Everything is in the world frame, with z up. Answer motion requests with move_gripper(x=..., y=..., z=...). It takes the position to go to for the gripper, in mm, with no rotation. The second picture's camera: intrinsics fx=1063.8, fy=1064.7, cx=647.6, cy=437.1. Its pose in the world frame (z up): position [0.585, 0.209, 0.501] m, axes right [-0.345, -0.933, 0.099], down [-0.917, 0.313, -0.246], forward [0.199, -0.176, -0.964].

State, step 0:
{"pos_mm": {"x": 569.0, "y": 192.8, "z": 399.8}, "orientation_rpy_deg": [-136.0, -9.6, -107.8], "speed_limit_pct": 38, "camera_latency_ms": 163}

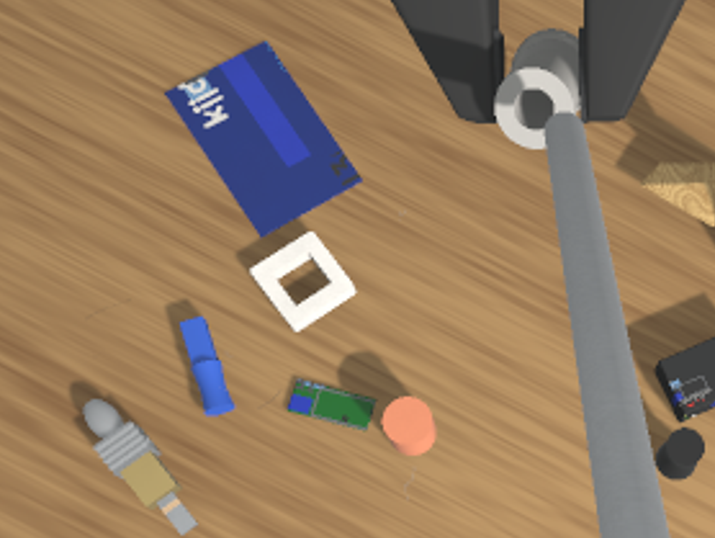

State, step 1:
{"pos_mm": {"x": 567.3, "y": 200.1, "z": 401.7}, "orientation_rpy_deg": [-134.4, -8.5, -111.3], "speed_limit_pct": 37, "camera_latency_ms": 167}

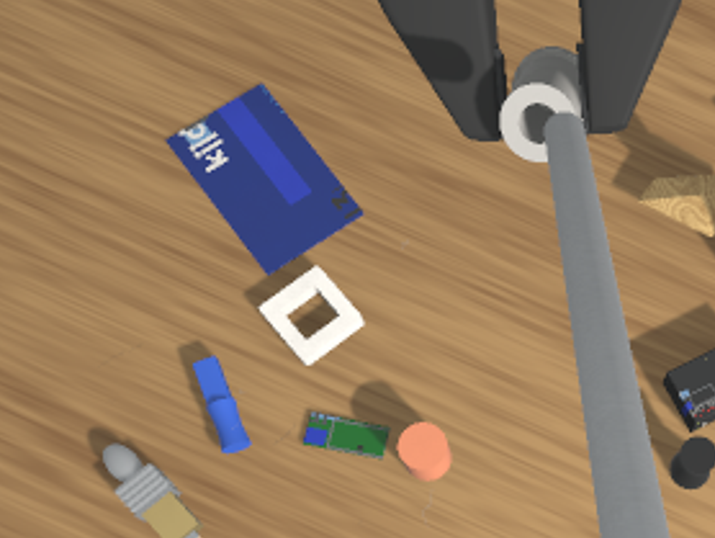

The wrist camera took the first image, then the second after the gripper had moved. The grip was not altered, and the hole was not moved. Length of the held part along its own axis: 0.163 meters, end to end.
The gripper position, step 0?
{"x": 569.0, "y": 192.8, "z": 399.8}
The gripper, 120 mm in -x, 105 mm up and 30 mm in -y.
move_gripper(x=447.3, y=170.1, z=506.7)
